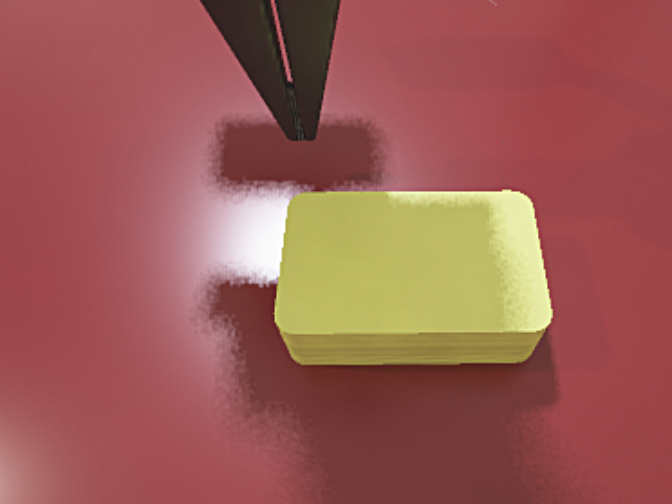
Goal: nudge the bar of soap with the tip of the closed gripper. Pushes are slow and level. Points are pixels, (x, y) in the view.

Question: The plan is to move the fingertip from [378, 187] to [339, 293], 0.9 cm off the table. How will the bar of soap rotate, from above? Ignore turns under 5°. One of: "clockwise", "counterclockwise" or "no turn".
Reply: counterclockwise
